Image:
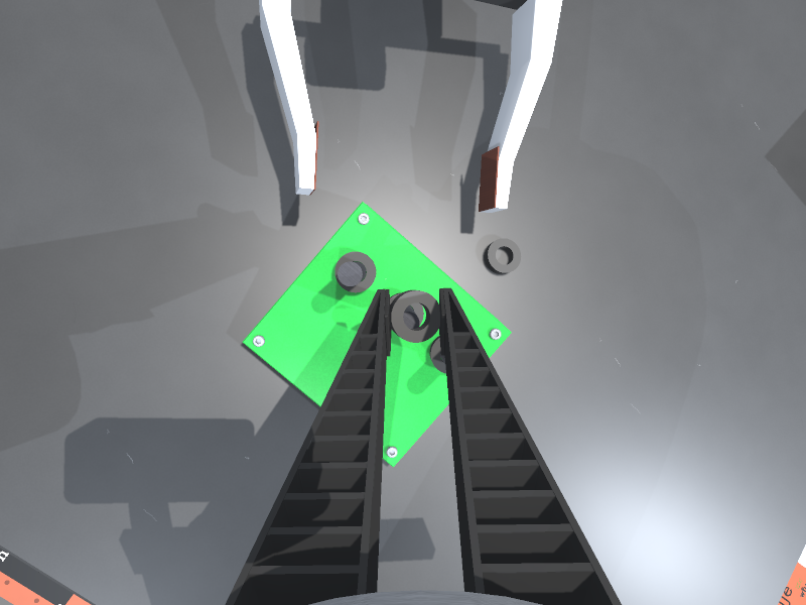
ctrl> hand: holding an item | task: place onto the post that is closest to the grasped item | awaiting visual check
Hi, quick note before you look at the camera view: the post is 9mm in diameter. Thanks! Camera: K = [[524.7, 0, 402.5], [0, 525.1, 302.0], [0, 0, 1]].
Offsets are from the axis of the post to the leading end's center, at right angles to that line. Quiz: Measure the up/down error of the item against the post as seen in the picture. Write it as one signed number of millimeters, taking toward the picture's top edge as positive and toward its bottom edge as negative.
+3.9 mm
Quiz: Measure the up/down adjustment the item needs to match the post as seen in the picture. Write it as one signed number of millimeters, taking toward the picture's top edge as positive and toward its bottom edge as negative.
-3.9 mm
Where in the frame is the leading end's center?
[412, 315]
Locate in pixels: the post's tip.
[407, 323]
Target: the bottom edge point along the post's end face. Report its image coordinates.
[407, 335]
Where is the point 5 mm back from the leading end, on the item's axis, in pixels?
[416, 316]
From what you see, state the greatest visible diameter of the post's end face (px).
25 px
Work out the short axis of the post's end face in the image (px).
24 px
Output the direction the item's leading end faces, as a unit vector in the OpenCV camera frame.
[-0.23, -0.07, 0.97]
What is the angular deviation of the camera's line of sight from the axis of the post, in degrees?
7.2 degrees
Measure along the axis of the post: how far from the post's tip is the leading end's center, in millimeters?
Unclear from nearly end-on: probably 0 to 19 mm. A look from the side would settle it.
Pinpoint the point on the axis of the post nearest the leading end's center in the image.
[408, 326]
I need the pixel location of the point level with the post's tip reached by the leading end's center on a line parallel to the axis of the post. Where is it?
[411, 313]
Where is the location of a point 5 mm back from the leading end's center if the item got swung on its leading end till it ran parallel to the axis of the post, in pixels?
[413, 316]
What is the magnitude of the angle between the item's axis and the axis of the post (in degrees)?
11.0 degrees
